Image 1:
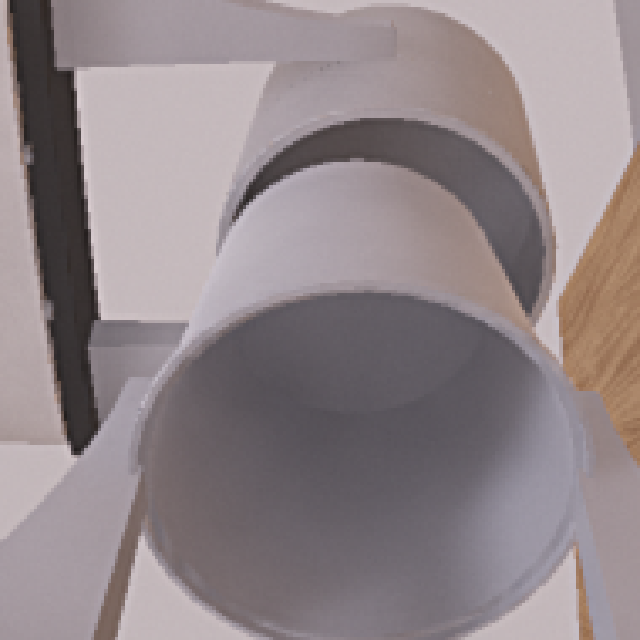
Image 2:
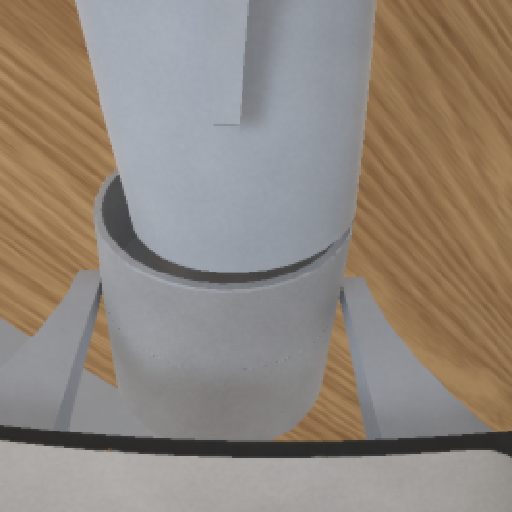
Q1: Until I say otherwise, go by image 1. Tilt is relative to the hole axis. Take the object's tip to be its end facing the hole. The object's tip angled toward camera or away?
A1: away
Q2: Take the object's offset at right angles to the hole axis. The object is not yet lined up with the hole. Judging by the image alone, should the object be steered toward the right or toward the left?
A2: Toward the right
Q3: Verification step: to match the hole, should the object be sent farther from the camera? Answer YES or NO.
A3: NO
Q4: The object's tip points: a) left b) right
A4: a
